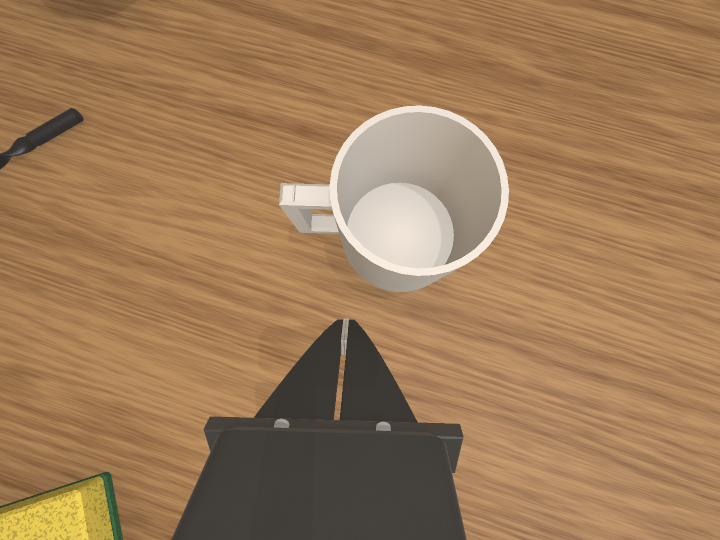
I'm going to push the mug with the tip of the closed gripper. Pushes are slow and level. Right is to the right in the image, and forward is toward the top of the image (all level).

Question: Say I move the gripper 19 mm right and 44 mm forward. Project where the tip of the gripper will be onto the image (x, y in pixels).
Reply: [379, 246]

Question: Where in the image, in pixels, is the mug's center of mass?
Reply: [396, 219]

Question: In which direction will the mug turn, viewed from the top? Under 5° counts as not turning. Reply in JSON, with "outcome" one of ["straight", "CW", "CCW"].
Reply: {"outcome": "straight"}

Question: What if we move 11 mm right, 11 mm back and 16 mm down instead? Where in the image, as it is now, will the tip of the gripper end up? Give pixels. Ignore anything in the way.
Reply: [365, 342]

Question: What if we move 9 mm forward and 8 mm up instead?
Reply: [345, 308]
